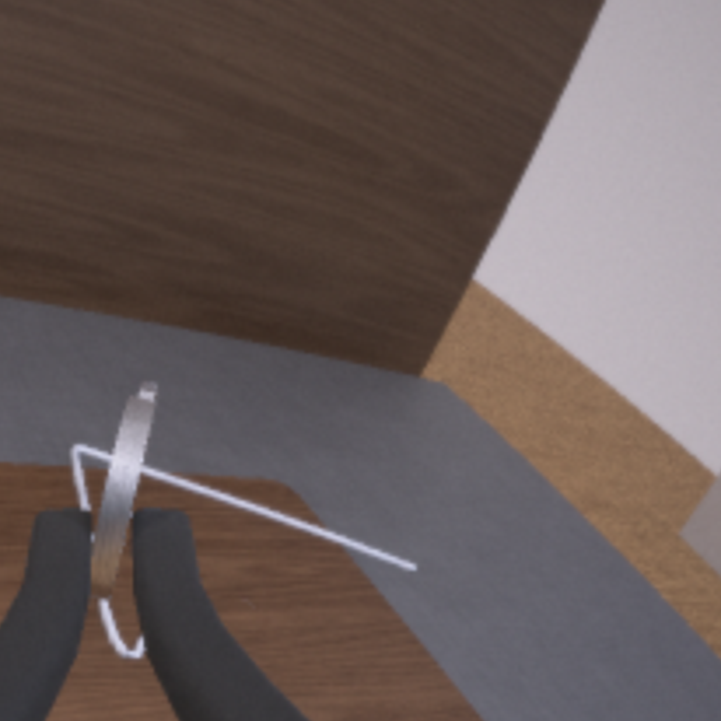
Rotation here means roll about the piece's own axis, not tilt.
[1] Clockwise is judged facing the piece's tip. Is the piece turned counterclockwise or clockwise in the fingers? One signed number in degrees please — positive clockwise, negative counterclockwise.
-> -11
